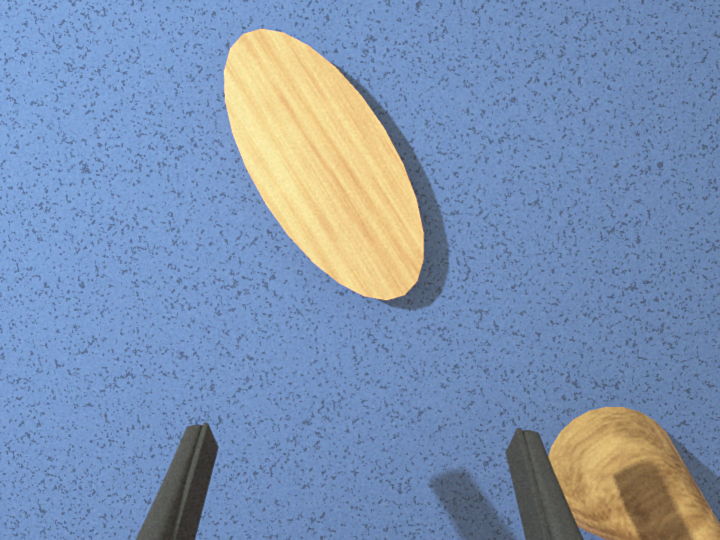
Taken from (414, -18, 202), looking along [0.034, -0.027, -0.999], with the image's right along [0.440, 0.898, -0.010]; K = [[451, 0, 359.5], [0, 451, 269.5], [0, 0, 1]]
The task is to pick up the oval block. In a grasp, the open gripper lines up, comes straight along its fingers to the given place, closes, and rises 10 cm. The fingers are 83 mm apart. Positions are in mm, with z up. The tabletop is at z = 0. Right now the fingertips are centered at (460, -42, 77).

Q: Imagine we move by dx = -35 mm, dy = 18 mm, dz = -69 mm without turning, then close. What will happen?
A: It slips out of the fingers as they lift.

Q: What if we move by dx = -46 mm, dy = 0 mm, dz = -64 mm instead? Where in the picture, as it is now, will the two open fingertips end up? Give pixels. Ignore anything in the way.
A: (215, 274) and (413, 277)

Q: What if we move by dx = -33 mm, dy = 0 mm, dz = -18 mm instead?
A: (186, 319) and (447, 323)

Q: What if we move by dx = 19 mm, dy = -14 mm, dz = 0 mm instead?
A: (201, 514) and (495, 519)

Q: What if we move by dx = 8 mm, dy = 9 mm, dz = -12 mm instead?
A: (263, 428) and (534, 433)
